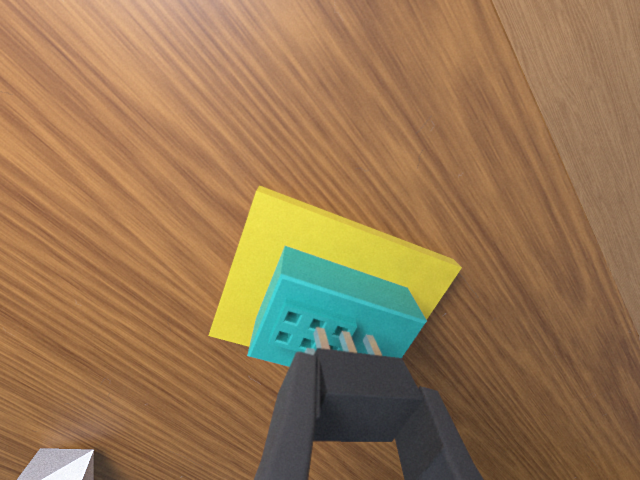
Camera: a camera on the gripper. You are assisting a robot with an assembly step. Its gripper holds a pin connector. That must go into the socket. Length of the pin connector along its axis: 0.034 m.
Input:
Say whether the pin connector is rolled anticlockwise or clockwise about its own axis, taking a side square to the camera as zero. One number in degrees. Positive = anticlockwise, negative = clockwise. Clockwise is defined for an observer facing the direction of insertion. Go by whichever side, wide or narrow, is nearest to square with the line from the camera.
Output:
-35
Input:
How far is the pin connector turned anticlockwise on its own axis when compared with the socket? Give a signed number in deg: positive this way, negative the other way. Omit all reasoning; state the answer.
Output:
+2
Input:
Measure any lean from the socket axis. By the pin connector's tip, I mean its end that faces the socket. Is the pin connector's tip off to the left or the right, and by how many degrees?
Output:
The left, 8°
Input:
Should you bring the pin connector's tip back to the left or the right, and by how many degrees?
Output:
The right, 8°
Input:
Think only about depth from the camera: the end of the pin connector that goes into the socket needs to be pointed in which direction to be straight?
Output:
Away from the camera
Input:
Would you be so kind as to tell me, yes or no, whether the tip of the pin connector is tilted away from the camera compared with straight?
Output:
No
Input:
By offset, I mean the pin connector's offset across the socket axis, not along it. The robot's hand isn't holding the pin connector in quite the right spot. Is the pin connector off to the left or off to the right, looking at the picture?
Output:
It's off to the right.
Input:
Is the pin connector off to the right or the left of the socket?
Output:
It's off to the right.
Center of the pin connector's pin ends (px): (338, 344)
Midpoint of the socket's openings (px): (312, 335)
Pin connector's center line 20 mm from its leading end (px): (351, 384)
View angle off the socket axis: 42°
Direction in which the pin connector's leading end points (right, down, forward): [-0.19, -0.46, 0.87]
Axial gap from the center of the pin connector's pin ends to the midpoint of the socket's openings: 7.6 mm
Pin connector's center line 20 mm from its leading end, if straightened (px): (344, 383)
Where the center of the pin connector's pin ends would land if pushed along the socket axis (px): (337, 332)
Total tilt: 9°
